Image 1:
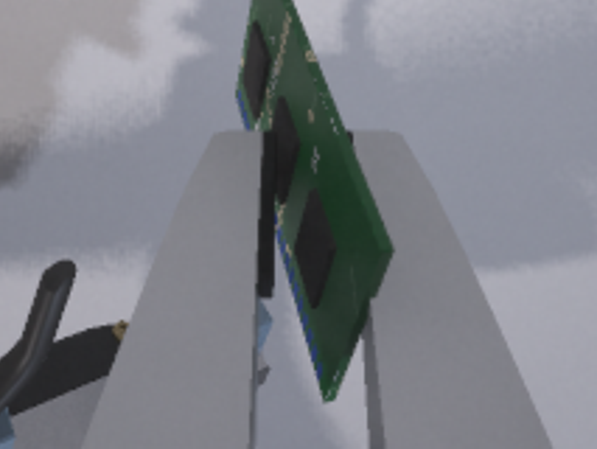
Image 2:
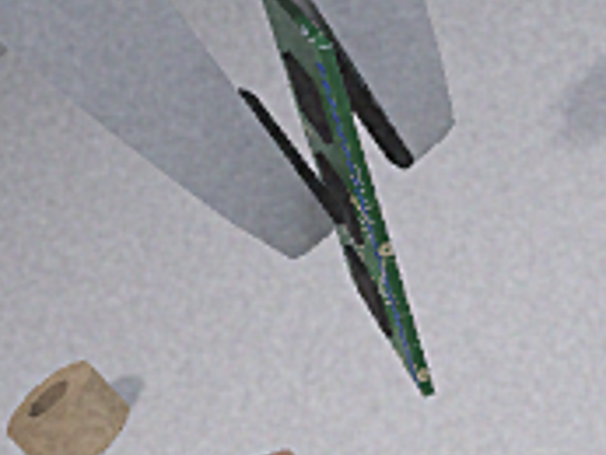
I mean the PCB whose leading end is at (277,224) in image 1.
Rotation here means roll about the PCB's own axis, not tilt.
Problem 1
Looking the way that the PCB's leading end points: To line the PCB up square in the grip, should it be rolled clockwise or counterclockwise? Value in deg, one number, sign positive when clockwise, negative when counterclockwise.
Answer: 18
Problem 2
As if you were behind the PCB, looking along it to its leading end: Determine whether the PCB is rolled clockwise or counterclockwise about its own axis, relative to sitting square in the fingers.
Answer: counterclockwise
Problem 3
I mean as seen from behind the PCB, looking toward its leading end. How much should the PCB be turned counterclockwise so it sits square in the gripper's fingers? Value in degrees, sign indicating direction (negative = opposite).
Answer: -18
